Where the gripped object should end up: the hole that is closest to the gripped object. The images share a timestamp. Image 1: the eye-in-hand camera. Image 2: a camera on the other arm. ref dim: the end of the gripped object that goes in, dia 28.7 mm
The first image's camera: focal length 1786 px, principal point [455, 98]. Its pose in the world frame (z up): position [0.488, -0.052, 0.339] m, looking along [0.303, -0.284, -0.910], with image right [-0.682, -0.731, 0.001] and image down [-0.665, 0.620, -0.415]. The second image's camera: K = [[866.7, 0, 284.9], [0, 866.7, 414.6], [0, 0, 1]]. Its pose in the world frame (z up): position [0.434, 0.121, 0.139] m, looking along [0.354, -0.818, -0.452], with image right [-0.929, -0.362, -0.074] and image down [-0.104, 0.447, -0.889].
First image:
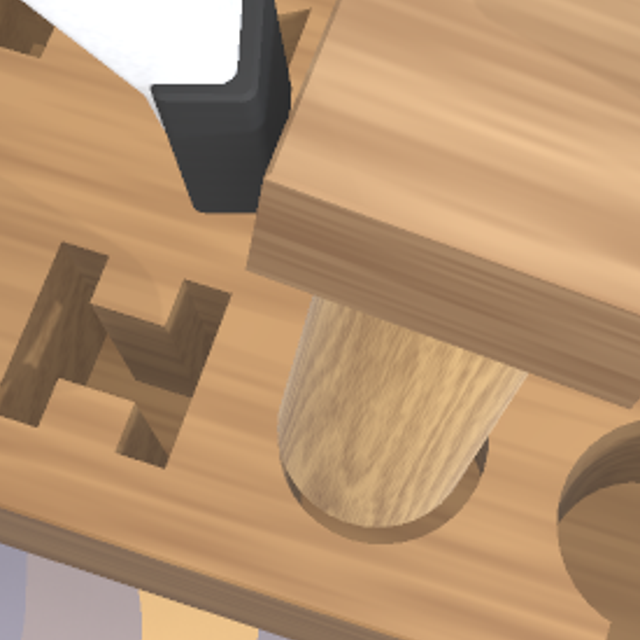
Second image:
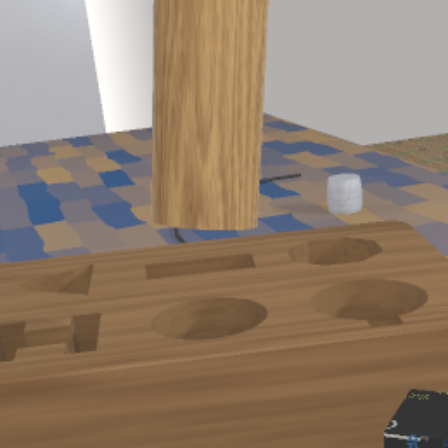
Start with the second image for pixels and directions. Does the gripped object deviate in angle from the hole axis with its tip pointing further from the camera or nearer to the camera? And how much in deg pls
7 degrees nearer

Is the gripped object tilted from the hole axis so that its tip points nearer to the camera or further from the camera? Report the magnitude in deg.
7 degrees nearer

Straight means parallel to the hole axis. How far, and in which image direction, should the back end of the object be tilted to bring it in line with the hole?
9° to the left

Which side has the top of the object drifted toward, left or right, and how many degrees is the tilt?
Right, 9°

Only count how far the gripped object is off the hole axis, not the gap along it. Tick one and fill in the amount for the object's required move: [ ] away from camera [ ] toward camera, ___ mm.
Away from camera, 5.7 mm

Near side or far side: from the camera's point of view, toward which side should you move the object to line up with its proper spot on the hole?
Far side

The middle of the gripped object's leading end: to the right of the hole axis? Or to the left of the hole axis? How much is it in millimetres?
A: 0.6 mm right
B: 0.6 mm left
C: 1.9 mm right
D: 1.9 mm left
C

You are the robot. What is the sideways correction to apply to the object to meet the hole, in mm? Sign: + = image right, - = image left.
-1.9 mm
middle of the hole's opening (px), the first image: [383, 437]
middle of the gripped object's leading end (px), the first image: [375, 429]
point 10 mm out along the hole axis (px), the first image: [381, 422]
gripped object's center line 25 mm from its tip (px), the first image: [400, 373]
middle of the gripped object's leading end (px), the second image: [204, 222]
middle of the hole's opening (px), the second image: [209, 317]
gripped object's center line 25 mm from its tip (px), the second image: [207, 125]
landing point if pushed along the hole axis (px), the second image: [216, 323]
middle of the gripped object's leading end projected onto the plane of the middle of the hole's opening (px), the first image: [382, 474]

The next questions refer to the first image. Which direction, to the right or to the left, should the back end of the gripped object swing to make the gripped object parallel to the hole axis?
left

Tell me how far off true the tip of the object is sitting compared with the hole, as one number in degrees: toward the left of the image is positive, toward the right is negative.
10°
